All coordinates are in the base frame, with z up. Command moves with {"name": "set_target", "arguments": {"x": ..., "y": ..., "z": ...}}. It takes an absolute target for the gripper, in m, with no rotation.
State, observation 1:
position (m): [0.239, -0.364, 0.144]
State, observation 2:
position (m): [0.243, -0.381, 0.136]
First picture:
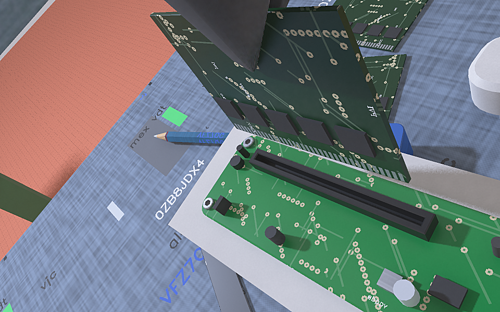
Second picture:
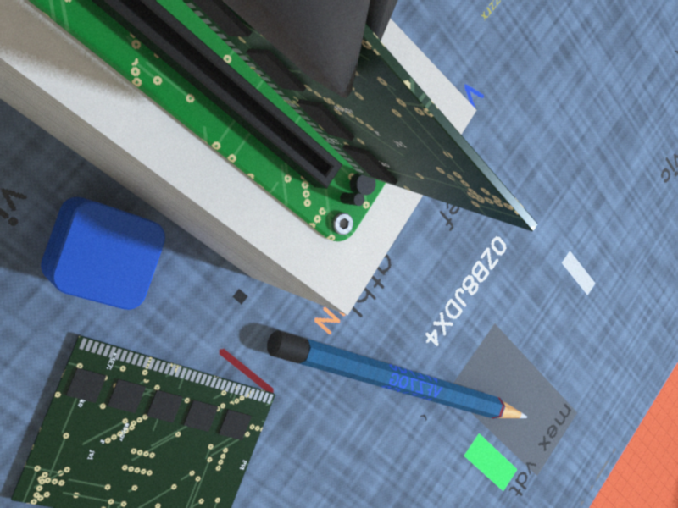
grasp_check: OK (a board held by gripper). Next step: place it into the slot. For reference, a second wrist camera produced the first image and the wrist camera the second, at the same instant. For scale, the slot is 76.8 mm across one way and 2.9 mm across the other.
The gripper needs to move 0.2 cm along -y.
{"name": "set_target", "arguments": {"x": 0.243, "y": -0.383, "z": 0.136}}
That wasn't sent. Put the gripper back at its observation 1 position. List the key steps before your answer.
Now at [0.243, -0.381, 0.136]
Move by [-0.004, 0.017, 0.008]
x: 0.243 - 0.004 = 0.239
y: -0.381 + 0.017 = -0.364
z: 0.136 + 0.008 = 0.144
=> {"name": "set_target", "arguments": {"x": 0.239, "y": -0.364, "z": 0.144}}
